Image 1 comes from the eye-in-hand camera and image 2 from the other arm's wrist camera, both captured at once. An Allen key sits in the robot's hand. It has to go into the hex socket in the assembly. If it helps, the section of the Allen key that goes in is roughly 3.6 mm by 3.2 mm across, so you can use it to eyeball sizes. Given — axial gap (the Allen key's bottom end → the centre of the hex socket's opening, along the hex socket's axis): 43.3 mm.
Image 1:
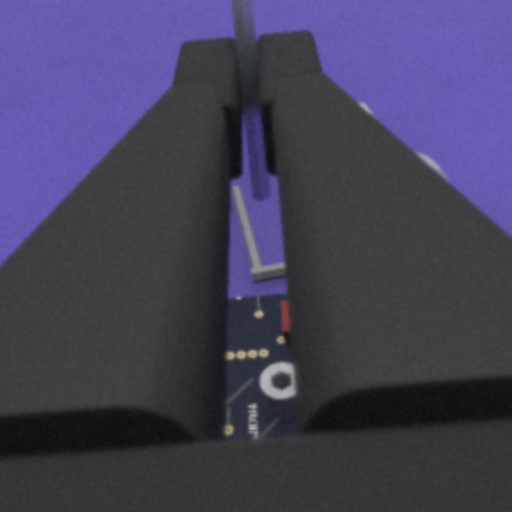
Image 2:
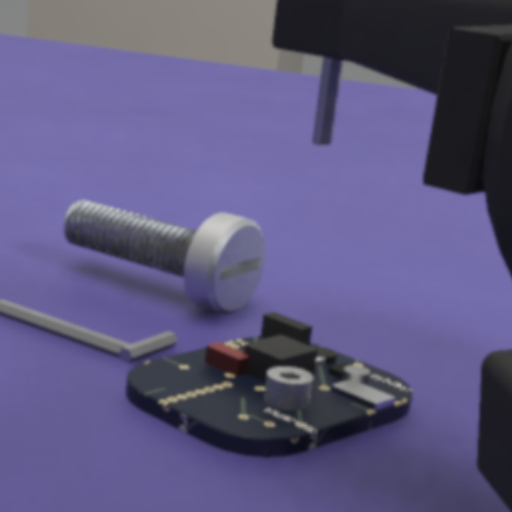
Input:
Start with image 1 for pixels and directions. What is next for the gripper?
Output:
It's lined up and straight, so push it straight in.

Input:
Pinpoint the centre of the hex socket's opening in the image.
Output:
(281, 380)

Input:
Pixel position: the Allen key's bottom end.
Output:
(261, 195)

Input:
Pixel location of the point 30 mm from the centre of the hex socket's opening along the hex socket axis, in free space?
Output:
(268, 257)

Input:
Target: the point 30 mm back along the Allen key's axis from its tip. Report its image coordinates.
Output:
(245, 33)

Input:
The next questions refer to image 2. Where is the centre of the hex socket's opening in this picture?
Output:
(290, 375)

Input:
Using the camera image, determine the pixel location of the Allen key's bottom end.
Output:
(321, 144)

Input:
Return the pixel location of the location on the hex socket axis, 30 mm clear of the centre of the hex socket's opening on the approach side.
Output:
(311, 218)

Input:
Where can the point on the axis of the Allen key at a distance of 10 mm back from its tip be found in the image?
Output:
(329, 85)

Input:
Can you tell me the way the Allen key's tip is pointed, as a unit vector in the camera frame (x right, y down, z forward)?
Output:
[-0.05, 0.92, 0.40]

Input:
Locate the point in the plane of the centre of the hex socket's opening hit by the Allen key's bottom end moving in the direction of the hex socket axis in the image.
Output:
(289, 375)

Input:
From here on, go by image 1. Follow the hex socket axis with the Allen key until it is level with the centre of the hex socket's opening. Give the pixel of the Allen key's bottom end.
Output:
(280, 380)
